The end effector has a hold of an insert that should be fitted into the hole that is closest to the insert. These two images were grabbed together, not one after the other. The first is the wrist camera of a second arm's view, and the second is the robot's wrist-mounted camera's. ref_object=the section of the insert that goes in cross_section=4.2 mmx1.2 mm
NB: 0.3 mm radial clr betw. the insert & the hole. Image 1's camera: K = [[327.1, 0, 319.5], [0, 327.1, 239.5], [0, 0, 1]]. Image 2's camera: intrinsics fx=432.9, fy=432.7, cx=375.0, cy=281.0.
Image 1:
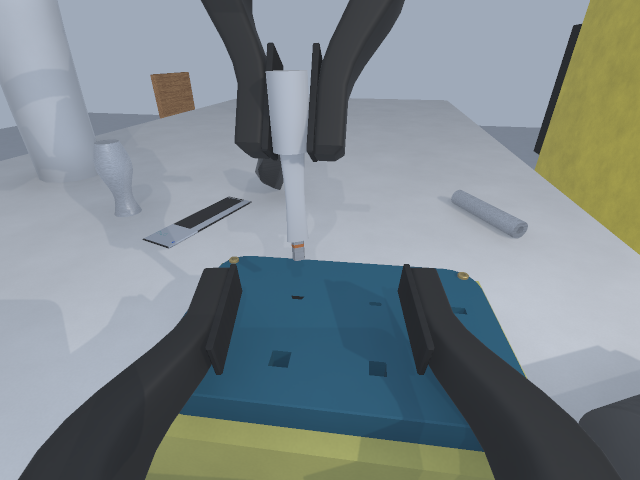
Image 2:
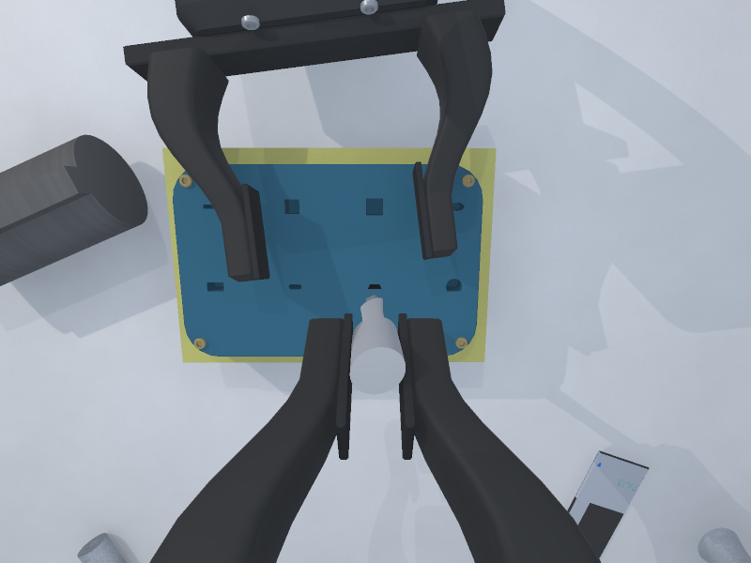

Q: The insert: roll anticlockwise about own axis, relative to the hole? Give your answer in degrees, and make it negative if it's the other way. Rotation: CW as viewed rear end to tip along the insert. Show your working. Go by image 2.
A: Across its tip, its midline runs from [365, 300] to [376, 295]
Matched to the hole, that would run from [364, 298] to [377, 298]
So it's rolled about 25° anticlockwise
So: 25

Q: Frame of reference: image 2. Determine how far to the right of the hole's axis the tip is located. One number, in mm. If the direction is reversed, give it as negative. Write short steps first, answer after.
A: Tip at [371, 298], hole at [374, 286]
Gap along the axis ≈ 16.6 mm
Pushed straight in, it lands at [371, 286]
Its miss has a component of 3.3 px to the left
Scale that way ≈ 2.82 px/mm
Offset = 3.3 / 2.82 = 1.2 mm
So: -1.2
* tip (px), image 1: [299, 259]
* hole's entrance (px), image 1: [297, 297]
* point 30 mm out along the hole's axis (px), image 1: [294, 224]
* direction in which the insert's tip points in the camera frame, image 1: [0.03, 0.87, 0.49]
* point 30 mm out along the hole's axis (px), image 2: [375, 309]
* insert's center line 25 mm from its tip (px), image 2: [373, 321]
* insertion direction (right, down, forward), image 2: [-0.01, -0.20, 0.98]
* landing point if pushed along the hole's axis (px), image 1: [300, 297]

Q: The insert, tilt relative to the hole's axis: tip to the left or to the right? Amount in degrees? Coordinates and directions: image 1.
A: right, 1 deg

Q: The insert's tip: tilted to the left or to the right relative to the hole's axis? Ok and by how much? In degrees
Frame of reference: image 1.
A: right, 1 deg
